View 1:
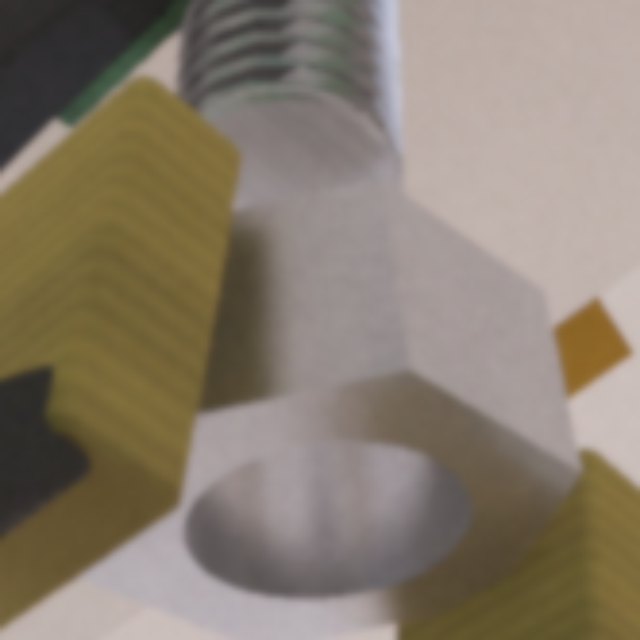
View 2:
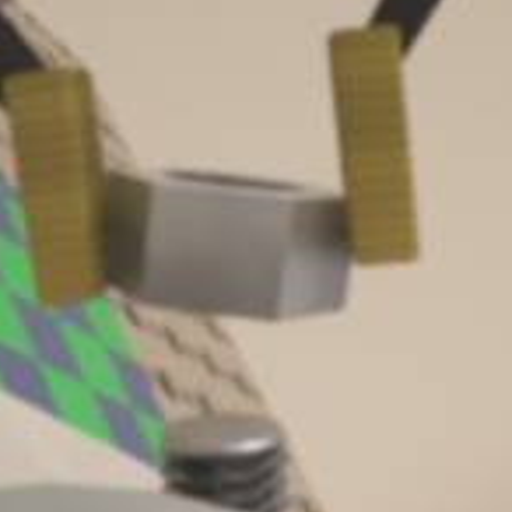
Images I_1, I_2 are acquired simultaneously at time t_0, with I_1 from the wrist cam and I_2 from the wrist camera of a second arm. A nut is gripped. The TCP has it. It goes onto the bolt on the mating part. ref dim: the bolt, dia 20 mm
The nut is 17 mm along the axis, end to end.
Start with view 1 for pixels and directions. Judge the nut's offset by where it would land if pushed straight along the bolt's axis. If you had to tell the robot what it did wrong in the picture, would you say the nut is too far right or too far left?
I'd say it's too far right.
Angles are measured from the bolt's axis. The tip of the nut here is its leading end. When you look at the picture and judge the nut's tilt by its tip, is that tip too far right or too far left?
The tip is too far left.
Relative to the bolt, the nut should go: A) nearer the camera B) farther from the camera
B
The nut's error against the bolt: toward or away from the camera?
Toward
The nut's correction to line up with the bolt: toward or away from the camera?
Away
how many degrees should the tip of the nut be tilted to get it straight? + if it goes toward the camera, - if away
-6°
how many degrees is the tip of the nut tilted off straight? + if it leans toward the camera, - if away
+6°
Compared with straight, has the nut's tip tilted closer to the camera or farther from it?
Closer to the camera.
